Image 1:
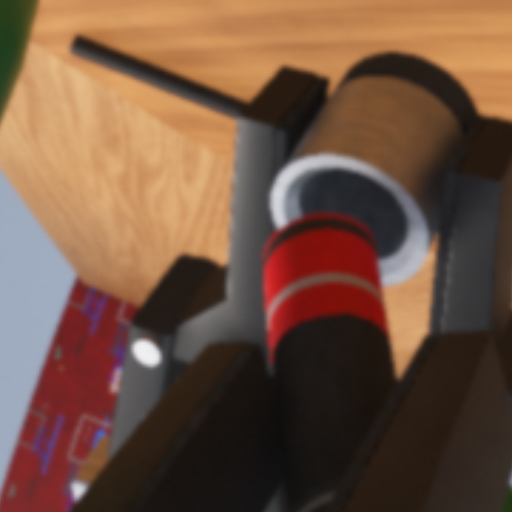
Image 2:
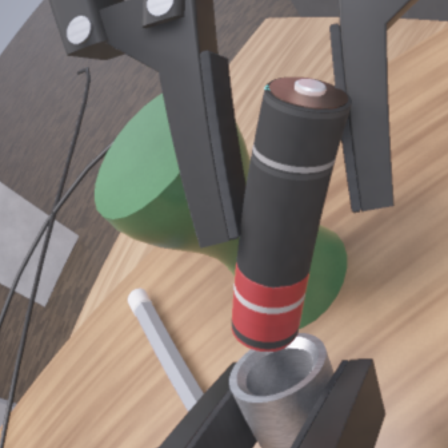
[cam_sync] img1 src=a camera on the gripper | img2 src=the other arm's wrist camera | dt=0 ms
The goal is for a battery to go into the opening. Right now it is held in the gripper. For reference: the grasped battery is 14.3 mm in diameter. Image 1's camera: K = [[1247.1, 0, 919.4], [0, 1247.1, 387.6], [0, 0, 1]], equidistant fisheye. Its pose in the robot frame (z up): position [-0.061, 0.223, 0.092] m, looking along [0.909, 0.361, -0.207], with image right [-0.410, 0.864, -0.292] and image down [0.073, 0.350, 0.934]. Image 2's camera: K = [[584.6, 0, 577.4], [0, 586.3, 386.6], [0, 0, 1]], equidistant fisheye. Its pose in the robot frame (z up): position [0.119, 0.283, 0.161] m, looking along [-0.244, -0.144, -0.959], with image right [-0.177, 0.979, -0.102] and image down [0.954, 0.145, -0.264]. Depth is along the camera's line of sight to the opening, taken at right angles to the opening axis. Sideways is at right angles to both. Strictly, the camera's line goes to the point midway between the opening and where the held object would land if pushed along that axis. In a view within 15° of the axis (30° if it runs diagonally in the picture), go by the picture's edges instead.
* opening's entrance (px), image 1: [348, 224]
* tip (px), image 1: [319, 254]
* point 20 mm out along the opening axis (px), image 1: [290, 337]
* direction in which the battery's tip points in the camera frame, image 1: [-0.38, -0.77, 0.51]
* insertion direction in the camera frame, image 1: [0.04, -0.74, 0.67]
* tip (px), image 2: [264, 328]
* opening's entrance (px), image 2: [276, 365]
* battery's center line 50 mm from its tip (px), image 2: [309, 91]
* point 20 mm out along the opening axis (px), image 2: [245, 283]
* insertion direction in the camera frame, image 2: [0.01, 0.74, 0.67]
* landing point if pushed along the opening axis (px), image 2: [277, 359]
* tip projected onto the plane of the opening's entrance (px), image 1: [343, 211]
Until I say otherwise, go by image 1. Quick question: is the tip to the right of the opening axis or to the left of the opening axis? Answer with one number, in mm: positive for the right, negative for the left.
-1.5
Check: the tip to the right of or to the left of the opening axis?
left
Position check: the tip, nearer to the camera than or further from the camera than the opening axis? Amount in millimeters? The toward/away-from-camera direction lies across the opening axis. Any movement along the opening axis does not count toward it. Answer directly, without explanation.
nearer, 1.6 mm
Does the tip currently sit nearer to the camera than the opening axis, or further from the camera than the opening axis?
nearer
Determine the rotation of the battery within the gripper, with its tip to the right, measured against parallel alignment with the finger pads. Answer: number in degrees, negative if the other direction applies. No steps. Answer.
-22
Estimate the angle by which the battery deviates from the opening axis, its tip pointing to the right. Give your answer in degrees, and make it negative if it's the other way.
-24
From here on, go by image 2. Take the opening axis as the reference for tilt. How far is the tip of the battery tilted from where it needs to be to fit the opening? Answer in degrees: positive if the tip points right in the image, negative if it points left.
-21°
